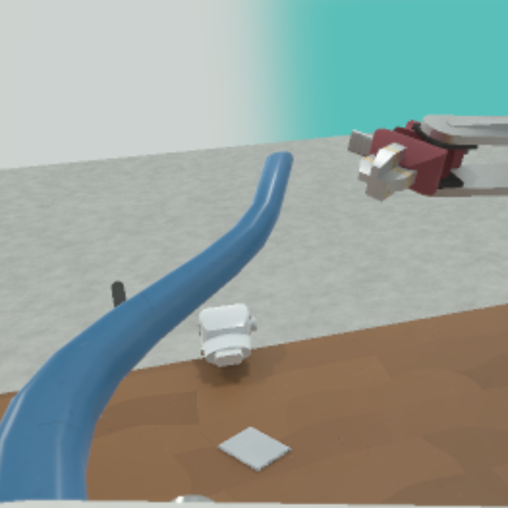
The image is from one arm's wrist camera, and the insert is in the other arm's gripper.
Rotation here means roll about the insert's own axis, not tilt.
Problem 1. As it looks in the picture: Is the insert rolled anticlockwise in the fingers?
yes
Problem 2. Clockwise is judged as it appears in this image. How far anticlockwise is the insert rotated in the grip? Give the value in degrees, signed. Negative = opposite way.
5
